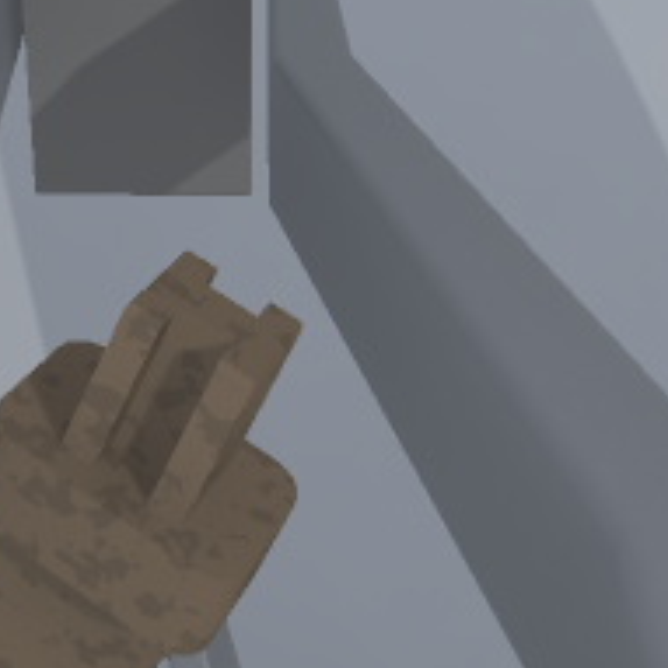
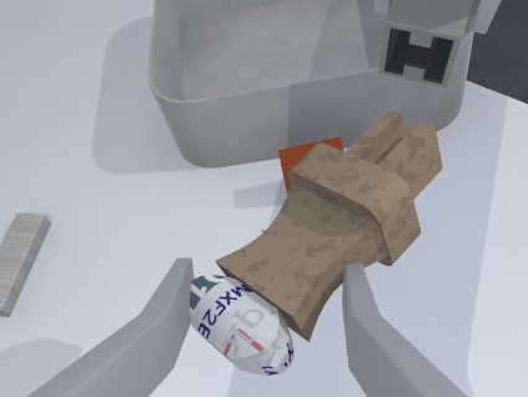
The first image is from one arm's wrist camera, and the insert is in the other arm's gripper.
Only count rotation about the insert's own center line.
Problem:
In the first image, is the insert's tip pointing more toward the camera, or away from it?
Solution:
Toward

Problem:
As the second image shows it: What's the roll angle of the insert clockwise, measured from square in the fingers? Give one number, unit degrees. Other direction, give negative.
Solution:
-24

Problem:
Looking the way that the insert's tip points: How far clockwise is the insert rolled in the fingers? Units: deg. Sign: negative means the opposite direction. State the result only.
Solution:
-24

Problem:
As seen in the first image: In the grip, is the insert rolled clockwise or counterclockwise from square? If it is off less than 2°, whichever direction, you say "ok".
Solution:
Clockwise
